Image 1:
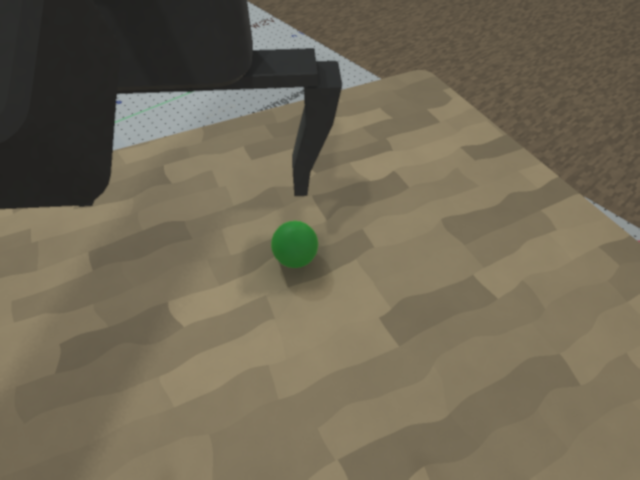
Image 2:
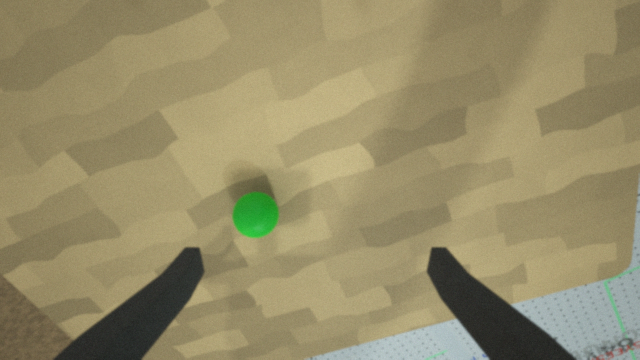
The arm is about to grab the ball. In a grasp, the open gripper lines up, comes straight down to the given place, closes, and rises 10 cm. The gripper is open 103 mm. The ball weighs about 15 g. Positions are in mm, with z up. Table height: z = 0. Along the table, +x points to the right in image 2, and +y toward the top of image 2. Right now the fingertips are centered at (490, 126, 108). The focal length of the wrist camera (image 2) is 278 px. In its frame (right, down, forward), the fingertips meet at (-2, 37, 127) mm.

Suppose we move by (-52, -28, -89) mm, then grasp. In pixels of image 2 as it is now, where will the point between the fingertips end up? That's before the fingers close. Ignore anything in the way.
(250, 213)

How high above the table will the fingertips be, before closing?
19 mm

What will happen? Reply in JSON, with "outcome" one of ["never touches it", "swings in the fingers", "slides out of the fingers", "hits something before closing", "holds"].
{"outcome": "holds"}

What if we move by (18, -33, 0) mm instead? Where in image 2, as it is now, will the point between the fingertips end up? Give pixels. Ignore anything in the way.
(353, 312)

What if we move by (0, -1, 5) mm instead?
(316, 268)

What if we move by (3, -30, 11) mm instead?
(323, 327)

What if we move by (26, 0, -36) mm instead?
(362, 217)

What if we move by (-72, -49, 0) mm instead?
(179, 336)

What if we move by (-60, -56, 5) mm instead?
(200, 355)

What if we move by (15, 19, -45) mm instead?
(342, 182)
